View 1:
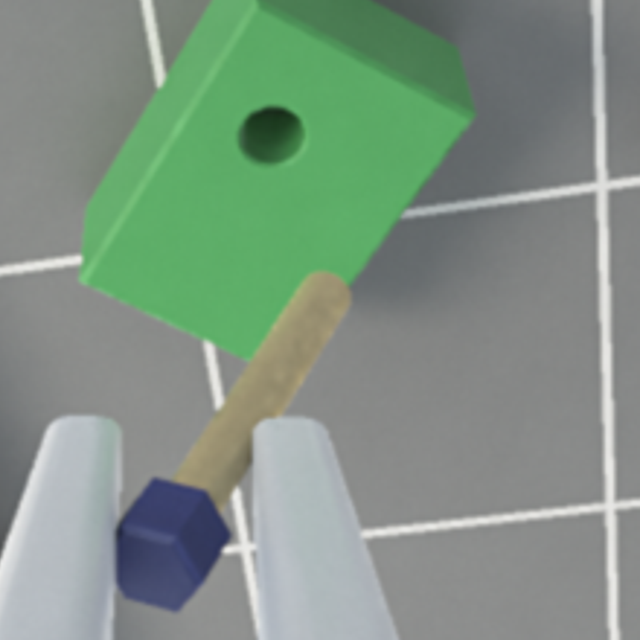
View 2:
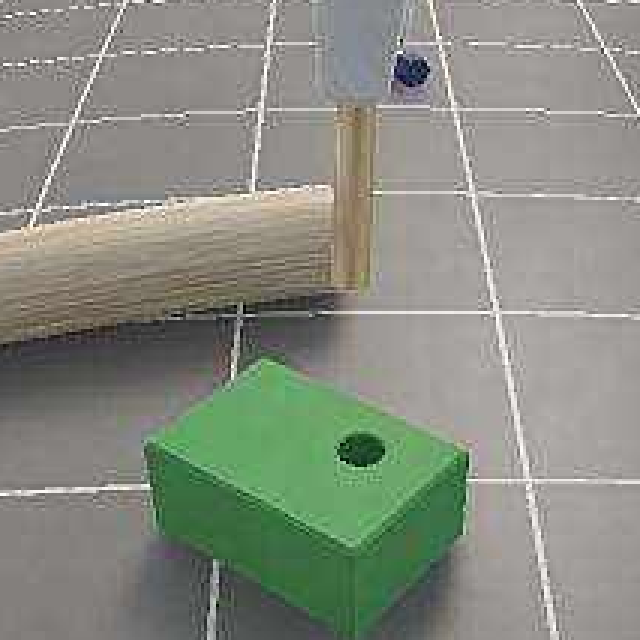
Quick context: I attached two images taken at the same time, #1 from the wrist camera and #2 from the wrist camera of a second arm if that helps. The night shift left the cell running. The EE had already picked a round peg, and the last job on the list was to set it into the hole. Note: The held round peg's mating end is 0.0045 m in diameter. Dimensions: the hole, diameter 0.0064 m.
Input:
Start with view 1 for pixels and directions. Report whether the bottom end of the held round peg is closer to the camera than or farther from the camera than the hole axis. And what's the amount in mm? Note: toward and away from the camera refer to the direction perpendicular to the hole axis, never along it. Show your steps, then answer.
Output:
View 1: leading end at (326, 294), hole at (273, 137)
View 2: leading end at (349, 285), hole at (360, 448)
Let g be the gap along the axis, d the offset away from view 1's camera, and s the offset to the right in view 1
s ≈ 3.6 mm
In view 1 it looks 13.9 mm out along the axis: 0.46 g + 0.89 d - 0.02 s = 13.9
In view 2 it looks 19.2 mm out along the axis: 0.76 g + 0.01 d - 0.65 s = 19.2
Solving: g = 28.3 mm, d = 1.1 mm
So: Farther, 1.1 mm
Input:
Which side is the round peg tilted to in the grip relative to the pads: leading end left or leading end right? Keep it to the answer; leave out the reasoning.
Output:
Right
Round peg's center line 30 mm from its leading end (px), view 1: (197, 494)
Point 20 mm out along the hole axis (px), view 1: (280, 239)
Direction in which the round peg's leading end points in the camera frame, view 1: [0.42, -0.56, 0.71]
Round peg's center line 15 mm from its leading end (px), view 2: (354, 159)
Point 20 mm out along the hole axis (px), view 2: (360, 326)
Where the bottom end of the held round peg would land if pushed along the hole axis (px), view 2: (351, 466)
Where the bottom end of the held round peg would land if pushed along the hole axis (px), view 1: (309, 142)
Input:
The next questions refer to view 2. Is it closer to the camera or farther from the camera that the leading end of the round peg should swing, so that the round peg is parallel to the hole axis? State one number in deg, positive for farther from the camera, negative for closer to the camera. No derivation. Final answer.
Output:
22
